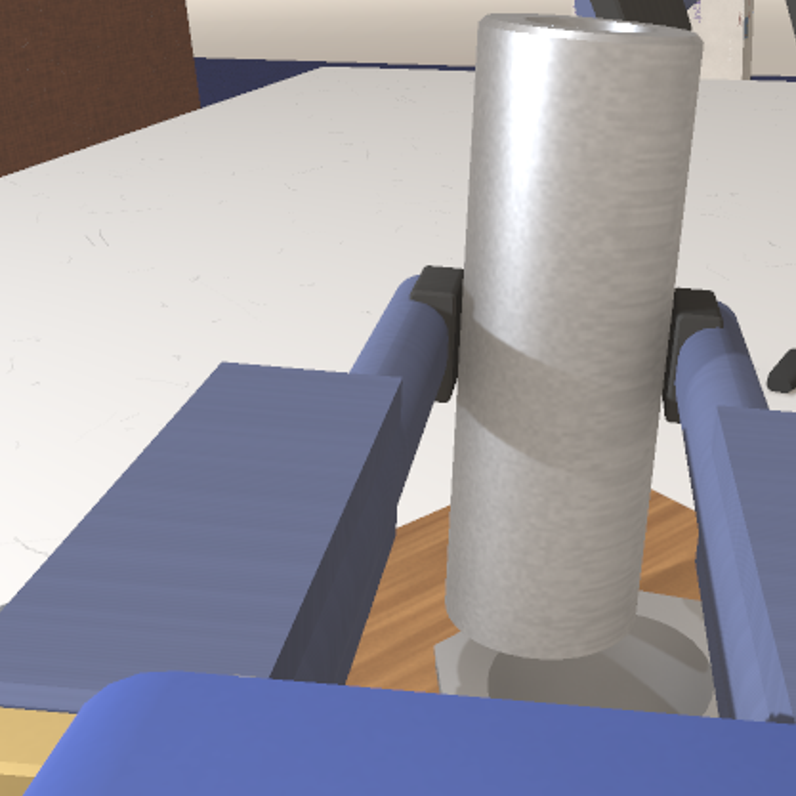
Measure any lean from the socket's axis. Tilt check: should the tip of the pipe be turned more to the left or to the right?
right
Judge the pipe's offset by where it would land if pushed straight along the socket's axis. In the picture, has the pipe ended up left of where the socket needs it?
Yes
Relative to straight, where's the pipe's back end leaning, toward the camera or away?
It's leaning away from the camera.
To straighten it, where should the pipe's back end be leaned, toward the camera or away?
It should be leaned toward the camera.
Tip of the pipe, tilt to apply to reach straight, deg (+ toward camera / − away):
-3.4°
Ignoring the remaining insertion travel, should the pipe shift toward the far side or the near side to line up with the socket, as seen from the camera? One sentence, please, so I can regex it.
It should shift toward the near side.
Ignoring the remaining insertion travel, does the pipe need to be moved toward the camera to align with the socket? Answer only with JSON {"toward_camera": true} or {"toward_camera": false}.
{"toward_camera": true}
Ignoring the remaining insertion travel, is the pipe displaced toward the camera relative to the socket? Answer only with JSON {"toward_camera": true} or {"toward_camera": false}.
{"toward_camera": false}
